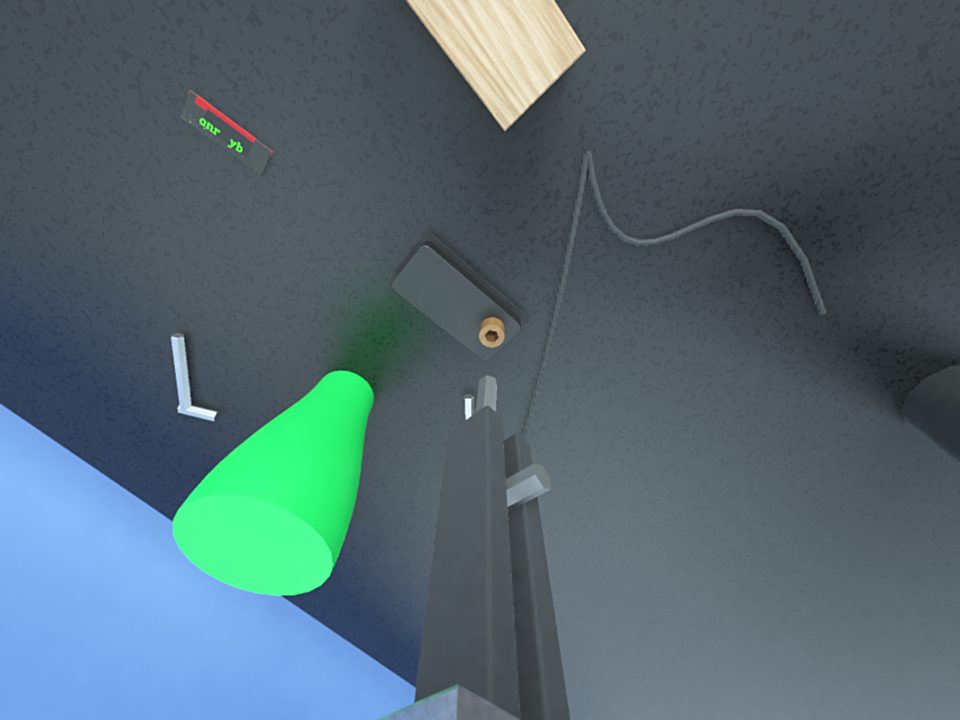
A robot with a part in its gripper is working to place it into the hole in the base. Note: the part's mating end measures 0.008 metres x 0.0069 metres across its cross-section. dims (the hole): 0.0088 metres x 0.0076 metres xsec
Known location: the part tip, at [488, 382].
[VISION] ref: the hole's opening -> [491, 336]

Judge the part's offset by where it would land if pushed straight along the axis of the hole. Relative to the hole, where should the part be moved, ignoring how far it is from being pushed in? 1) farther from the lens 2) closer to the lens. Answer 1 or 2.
1

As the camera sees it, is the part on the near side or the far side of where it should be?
the near side

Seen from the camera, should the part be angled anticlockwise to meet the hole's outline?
Yes
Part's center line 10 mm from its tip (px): [487, 396]
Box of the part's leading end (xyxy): [480, 375, 495, 388]
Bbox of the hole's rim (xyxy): [484, 330, 498, 342]
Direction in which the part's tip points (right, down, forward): [0.06, -0.52, 0.85]
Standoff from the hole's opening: 70.2 mm
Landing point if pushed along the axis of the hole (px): [493, 315]
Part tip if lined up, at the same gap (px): [486, 407]
